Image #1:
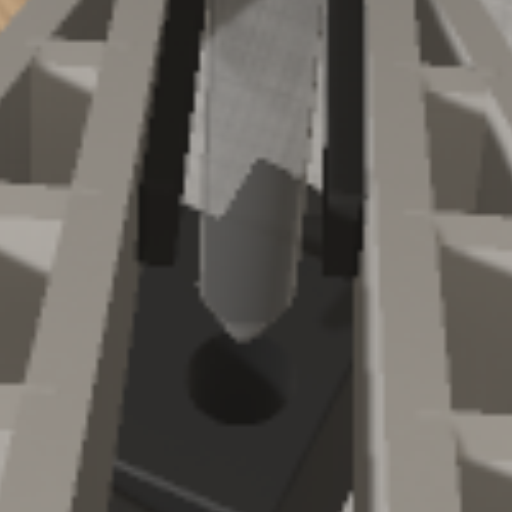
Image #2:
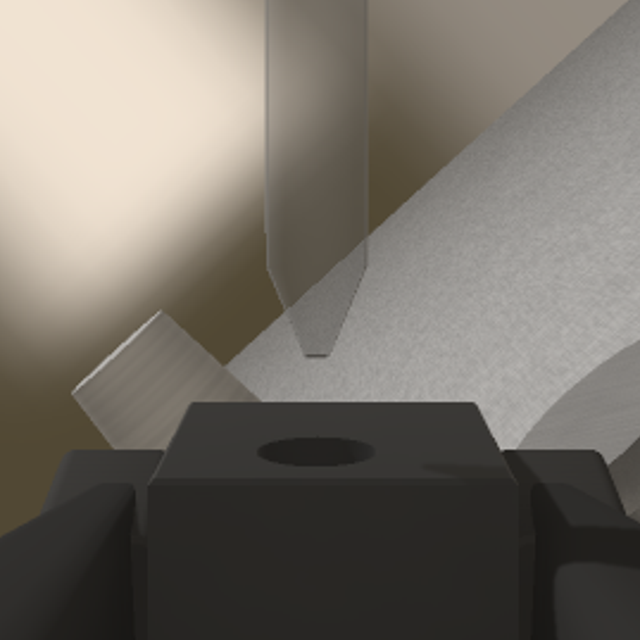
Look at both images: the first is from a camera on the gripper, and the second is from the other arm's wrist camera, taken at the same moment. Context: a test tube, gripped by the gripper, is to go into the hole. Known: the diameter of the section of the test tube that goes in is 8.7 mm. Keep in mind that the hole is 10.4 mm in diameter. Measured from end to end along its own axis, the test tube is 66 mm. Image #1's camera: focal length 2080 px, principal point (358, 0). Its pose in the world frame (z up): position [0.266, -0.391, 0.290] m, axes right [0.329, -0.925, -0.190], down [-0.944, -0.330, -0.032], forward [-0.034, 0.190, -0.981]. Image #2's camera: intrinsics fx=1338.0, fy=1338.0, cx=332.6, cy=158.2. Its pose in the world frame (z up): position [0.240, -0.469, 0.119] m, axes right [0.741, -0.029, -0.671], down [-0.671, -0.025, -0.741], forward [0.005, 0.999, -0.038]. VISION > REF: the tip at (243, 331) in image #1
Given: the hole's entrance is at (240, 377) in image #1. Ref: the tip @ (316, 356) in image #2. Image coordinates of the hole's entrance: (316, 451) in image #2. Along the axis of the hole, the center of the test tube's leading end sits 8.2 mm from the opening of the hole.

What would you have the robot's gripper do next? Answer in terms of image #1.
It's lined up and straight, so push it straight in.
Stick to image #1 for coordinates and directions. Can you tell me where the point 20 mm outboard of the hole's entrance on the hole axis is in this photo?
(248, 259)
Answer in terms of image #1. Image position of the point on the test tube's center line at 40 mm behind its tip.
(263, 55)
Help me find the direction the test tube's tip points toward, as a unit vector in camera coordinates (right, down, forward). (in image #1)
[-0.08, 0.66, 0.75]
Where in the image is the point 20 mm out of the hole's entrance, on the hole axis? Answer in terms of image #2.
(316, 219)
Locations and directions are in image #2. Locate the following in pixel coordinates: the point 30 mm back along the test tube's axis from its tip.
(316, 6)
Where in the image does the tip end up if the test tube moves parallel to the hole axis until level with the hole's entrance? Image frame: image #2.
(316, 451)
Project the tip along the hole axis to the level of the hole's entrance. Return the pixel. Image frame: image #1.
(240, 377)
